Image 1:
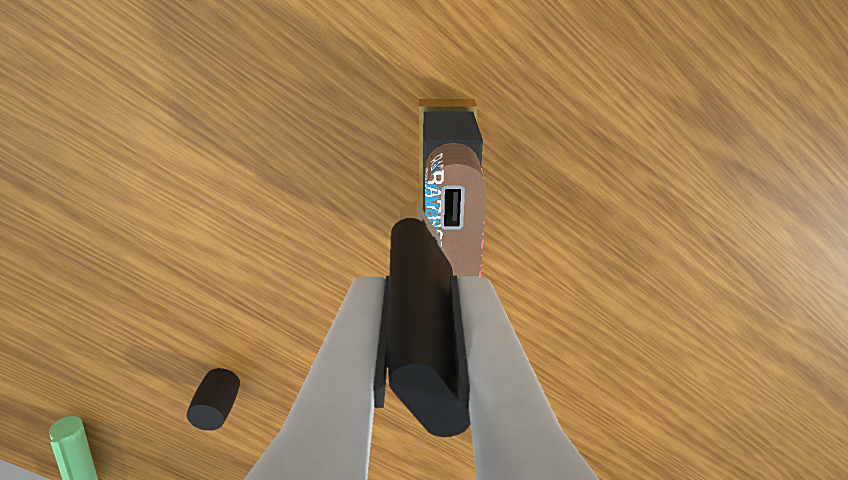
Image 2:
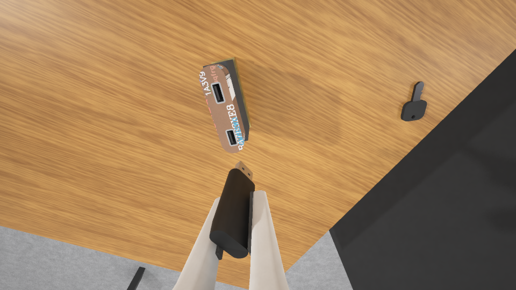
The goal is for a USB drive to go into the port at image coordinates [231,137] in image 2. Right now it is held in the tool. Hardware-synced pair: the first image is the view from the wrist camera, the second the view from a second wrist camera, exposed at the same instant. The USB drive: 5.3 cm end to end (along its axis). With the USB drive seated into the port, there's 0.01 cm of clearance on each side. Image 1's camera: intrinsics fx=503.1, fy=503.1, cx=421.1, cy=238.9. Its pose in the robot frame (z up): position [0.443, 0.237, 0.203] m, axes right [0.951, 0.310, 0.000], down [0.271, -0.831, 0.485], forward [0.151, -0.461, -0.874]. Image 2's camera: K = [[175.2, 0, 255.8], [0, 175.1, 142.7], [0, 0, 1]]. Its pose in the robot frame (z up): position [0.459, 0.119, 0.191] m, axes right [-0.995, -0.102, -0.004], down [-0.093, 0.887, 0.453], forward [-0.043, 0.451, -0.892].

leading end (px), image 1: (420, 223)
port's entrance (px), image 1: (452, 208)
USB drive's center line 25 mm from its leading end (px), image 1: (424, 288)
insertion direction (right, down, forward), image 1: [0.00, -0.49, 0.87]
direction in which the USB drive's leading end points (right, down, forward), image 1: [-0.03, -0.53, 0.85]
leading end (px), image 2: (244, 168)
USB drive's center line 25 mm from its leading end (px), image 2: (239, 194)
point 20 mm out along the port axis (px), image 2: (228, 150)
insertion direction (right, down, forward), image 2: [0.00, -0.45, 0.89]
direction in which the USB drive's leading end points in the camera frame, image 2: [0.05, -0.41, 0.91]
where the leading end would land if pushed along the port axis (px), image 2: (246, 146)
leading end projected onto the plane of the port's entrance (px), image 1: (420, 175)
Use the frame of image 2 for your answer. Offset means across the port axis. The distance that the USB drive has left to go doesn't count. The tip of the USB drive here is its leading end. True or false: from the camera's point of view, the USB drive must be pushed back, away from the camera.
False
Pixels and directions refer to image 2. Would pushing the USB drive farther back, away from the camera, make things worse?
Yes
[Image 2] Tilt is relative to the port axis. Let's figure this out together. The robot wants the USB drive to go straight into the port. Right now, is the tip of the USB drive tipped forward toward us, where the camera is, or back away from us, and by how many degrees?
Back away from us, 2.2 degrees.
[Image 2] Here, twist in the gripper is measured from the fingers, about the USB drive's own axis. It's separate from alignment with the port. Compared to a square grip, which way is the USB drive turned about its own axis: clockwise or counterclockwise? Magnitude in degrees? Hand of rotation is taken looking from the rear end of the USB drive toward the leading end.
28.9° counterclockwise
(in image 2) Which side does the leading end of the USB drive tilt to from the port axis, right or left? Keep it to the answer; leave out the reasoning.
right
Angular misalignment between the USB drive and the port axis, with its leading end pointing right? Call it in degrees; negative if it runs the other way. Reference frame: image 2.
3.0
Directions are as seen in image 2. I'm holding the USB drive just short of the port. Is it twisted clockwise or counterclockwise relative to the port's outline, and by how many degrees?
Counterclockwise, 29.0 degrees.
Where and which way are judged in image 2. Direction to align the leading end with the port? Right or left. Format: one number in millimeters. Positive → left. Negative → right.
12.8
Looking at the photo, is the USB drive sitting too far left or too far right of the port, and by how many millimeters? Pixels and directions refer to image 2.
Too far right, 12.8 mm
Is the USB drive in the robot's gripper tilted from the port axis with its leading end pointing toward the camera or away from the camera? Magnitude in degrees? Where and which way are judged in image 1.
3.4° toward
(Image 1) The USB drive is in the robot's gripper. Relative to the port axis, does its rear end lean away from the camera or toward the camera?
away
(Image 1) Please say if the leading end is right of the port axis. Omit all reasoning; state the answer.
no
